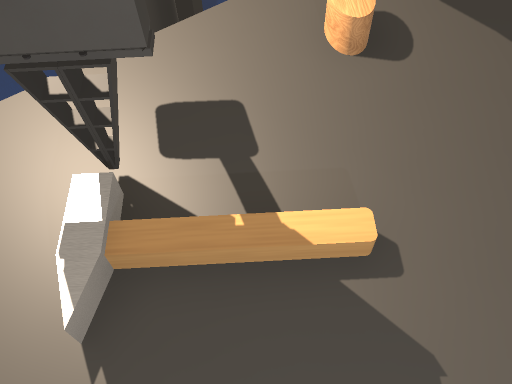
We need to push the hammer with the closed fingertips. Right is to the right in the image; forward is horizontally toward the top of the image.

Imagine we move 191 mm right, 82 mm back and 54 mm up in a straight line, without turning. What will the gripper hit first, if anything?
Nothing
